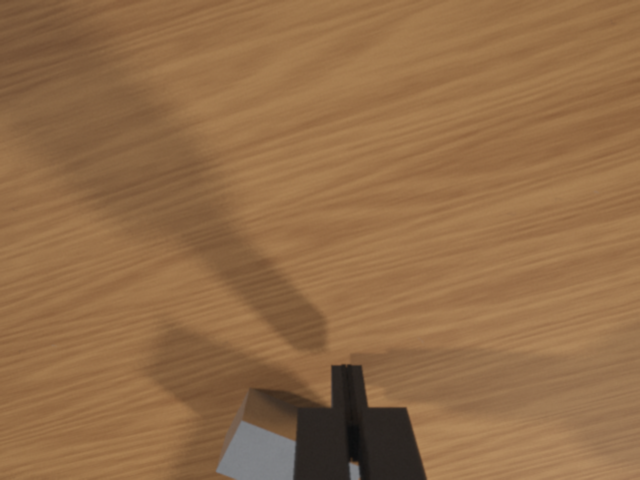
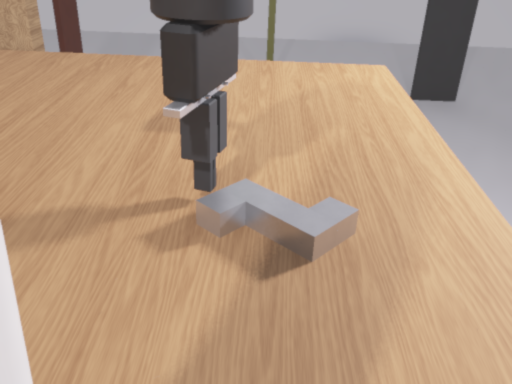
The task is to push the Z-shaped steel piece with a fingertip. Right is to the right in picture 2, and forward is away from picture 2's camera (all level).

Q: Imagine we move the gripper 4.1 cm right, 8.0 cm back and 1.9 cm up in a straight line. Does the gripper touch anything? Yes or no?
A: Yes
